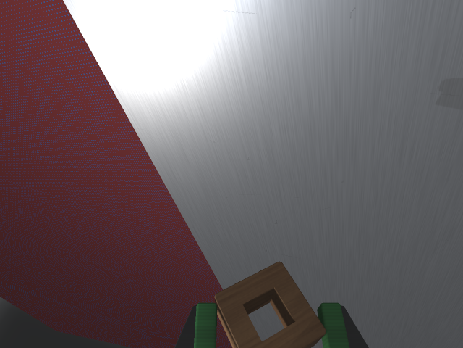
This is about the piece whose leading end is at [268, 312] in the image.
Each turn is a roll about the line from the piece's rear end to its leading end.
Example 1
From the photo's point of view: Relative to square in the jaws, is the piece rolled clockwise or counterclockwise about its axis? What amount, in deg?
Counterclockwise, 27°

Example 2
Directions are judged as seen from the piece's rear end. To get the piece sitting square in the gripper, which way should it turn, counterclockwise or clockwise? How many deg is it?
Counterclockwise, 27°
